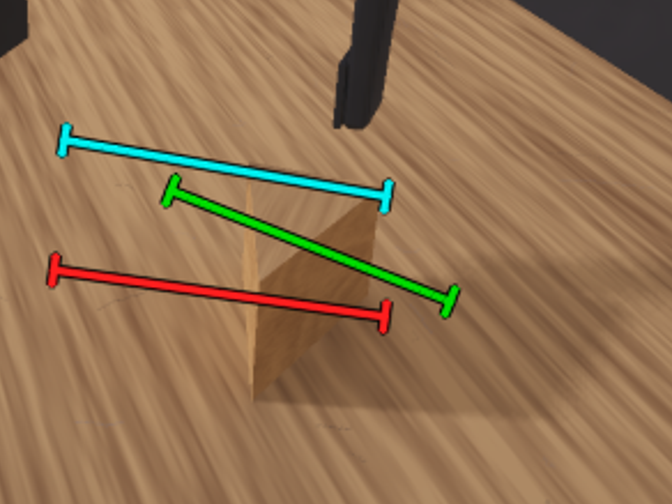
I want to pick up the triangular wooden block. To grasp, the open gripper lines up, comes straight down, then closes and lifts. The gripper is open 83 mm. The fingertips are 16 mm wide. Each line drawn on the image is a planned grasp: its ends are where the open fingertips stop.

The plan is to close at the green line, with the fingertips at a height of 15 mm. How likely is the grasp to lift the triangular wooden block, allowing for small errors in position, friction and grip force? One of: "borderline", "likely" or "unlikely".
likely
